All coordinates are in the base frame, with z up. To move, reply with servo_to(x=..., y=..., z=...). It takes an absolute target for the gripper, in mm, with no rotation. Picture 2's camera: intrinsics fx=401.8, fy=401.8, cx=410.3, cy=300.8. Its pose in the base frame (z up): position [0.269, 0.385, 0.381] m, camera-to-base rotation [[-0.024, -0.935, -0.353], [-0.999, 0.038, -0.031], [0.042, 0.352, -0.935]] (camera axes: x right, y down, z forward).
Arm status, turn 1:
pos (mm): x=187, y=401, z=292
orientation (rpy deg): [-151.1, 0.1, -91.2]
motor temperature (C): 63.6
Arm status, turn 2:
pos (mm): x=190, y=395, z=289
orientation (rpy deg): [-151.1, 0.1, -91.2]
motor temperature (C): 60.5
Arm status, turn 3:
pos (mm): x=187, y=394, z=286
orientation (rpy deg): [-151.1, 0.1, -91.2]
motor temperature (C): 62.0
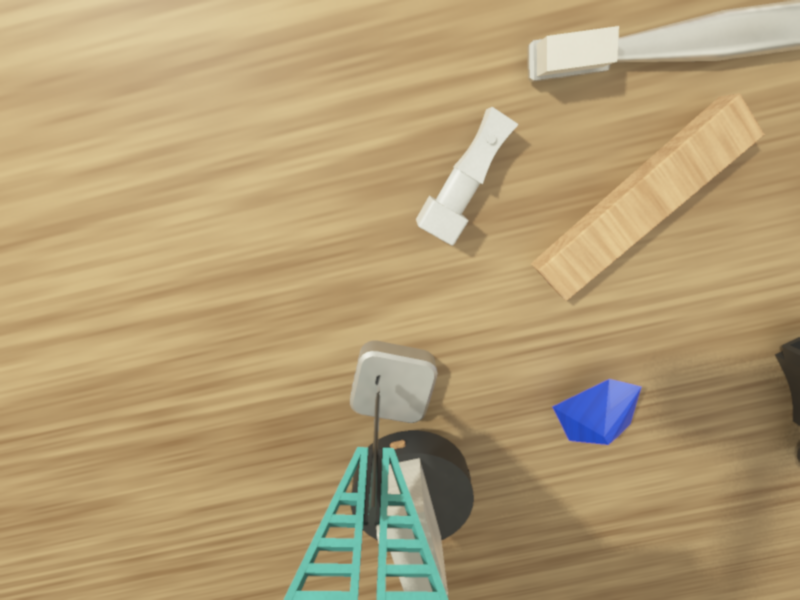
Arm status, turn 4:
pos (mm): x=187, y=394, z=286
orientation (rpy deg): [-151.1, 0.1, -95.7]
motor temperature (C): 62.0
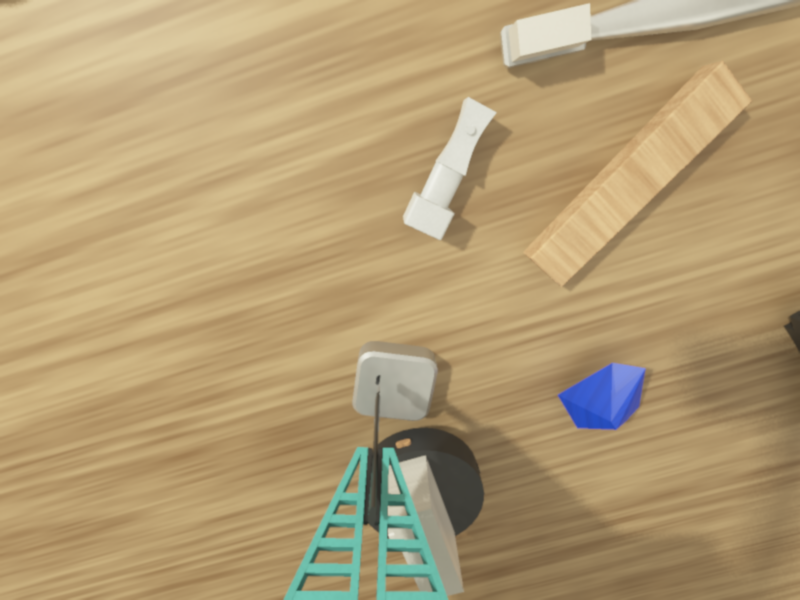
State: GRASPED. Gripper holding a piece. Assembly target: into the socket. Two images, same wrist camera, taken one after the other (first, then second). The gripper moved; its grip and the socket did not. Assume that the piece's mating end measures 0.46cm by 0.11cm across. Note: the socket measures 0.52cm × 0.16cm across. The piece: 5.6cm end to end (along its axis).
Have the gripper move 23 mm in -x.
servo_to(x=164, y=394, z=286)
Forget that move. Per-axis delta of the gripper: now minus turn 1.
x=0, y=-7, z=-6
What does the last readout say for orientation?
[-151.1, 0.1, -95.7]
